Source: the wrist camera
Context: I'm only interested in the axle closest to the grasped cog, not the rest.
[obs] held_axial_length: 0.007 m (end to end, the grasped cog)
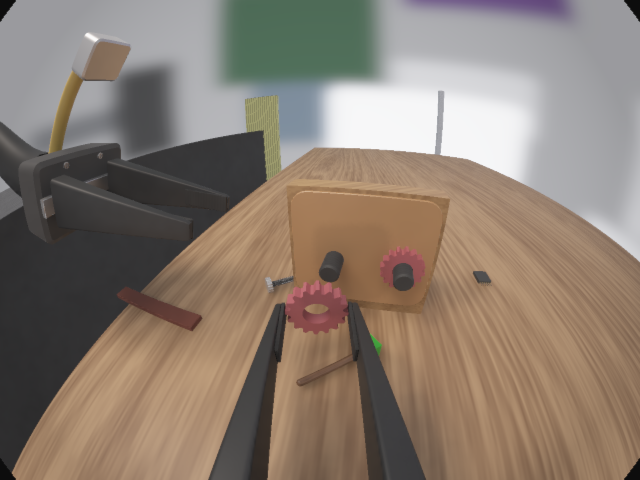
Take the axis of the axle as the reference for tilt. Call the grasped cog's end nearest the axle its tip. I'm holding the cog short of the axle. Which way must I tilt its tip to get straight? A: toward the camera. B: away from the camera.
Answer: A
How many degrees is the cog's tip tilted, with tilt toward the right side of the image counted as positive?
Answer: -14.2°
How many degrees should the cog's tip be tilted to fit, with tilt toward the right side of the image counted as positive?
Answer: 14.2°
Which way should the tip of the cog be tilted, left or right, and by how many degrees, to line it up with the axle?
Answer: Right, 14.2 degrees
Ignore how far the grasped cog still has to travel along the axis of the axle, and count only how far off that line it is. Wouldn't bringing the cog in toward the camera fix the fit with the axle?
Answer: No
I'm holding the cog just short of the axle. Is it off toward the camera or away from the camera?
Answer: It's off toward the camera.
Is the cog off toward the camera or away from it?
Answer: toward
